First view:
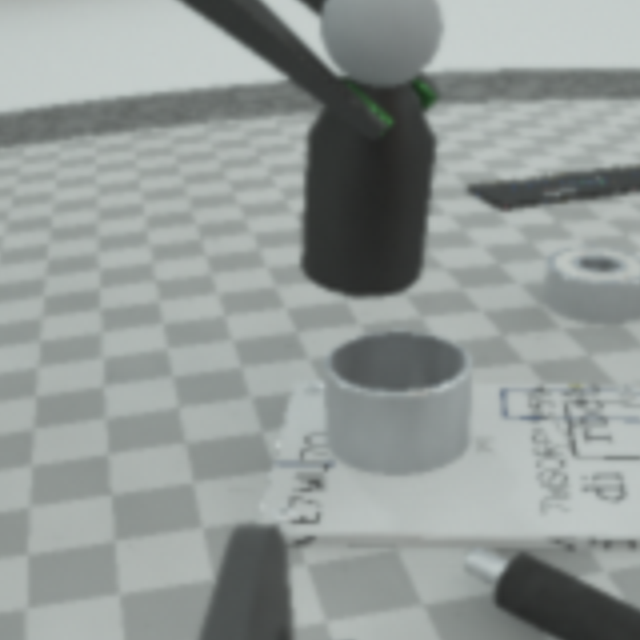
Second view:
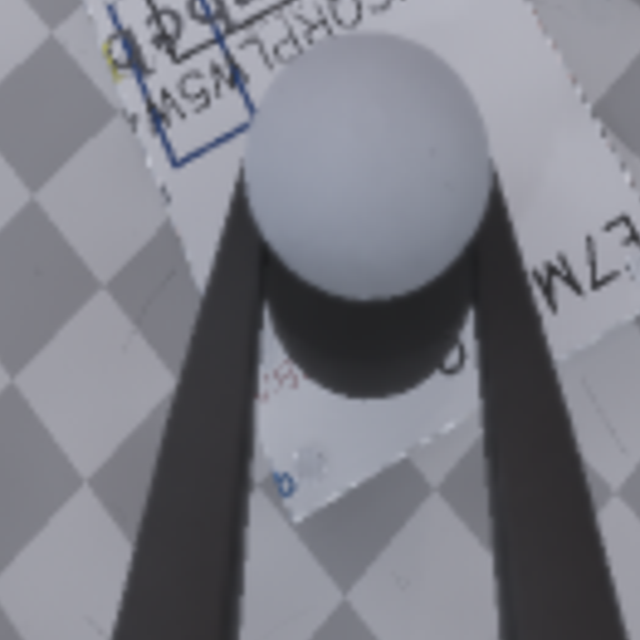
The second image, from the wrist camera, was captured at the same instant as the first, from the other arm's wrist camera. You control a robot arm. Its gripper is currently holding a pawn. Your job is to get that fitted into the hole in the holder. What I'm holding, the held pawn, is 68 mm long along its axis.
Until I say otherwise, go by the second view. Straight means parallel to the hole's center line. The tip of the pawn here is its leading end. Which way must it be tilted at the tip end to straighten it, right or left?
right
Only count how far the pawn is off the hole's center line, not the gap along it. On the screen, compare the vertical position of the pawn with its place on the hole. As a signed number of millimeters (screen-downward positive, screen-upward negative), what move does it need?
-8.6 mm
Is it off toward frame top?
No
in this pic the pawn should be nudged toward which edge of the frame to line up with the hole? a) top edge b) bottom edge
a
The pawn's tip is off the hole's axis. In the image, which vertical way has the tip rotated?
Down
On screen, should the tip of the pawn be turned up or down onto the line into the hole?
up
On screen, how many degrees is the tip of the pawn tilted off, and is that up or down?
9°, down
